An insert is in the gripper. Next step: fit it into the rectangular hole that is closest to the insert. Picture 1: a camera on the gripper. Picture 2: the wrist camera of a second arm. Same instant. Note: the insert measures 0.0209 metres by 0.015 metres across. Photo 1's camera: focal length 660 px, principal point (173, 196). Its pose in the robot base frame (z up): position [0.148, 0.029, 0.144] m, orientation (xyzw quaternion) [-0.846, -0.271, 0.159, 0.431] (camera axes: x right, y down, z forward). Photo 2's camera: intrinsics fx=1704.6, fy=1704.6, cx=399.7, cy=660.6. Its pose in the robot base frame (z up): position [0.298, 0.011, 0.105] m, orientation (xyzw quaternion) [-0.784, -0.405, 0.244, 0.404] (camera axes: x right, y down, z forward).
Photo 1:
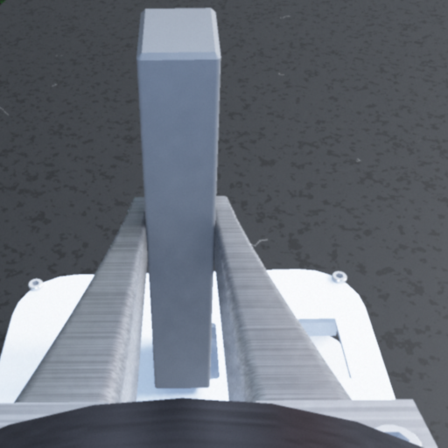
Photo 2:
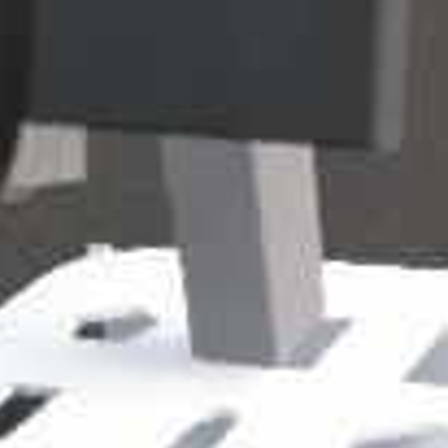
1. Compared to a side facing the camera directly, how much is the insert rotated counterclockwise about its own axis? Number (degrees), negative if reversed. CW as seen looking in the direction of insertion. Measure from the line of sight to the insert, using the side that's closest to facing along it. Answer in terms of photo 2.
-26.6

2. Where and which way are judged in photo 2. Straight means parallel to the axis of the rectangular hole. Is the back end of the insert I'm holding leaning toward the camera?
Yes.

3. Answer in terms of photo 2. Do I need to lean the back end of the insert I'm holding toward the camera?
No.

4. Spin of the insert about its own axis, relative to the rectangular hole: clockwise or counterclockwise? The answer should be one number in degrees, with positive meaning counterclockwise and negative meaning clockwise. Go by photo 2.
0.0

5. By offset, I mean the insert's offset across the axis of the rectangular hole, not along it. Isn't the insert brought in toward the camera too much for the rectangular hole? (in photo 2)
Yes

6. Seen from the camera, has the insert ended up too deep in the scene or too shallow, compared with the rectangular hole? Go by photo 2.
Too shallow

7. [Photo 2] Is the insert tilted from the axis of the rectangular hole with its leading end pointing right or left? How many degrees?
0.6° right

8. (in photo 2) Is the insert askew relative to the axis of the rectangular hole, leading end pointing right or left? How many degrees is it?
0.6° right
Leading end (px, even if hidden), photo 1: (182, 358)
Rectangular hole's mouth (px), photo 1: (191, 350)
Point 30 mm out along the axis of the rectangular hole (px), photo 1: (189, 273)
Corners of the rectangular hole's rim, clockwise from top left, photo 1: (165, 323), (215, 322), (219, 378), (164, 380)
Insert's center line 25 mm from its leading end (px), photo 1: (181, 298)
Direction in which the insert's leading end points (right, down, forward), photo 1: [0.02, 0.78, 0.63]
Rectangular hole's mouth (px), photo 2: (291, 340)
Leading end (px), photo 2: (261, 338)
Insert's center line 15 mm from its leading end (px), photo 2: (251, 250)
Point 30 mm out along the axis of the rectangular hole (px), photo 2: (273, 156)
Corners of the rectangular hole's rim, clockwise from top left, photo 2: (220, 362), (273, 311), (358, 319), (309, 371)
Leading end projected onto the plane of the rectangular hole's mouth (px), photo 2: (263, 351)
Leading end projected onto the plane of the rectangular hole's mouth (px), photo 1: (182, 364)

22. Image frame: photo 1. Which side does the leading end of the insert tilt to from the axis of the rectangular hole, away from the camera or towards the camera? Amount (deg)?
3.7° away
